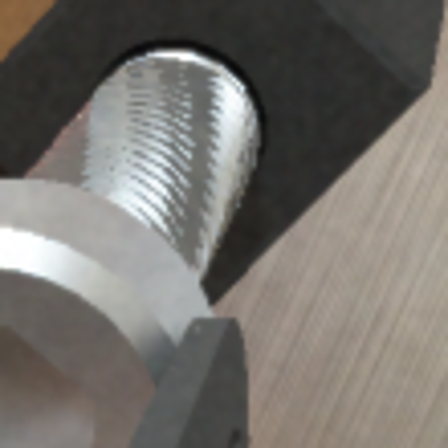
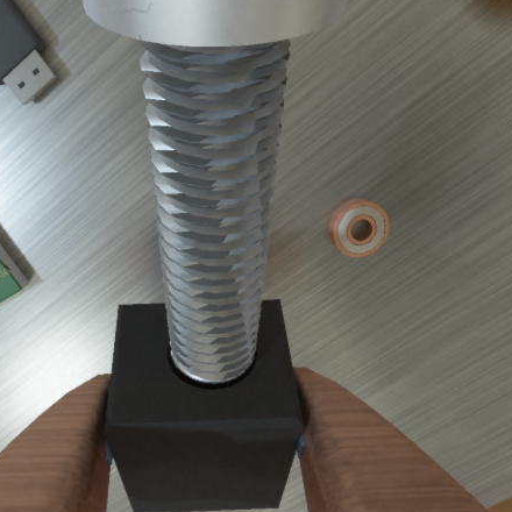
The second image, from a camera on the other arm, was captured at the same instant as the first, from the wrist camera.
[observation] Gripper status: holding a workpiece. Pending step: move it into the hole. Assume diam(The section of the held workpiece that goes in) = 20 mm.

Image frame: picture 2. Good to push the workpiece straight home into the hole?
Yes. It's lined up and straight, so slide it straight in.
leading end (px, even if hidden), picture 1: (175, 131)
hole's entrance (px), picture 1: (175, 127)
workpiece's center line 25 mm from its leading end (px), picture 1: (134, 198)
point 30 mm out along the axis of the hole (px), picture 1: (124, 208)
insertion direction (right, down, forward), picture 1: [0.06, -0.27, 0.96]
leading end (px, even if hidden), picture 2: (213, 350)
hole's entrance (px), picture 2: (212, 351)
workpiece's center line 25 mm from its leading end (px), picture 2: (213, 270)
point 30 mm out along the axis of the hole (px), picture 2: (212, 251)
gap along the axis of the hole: 0.1 mm
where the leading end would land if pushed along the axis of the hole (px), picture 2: (213, 350)
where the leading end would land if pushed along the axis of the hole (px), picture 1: (176, 131)
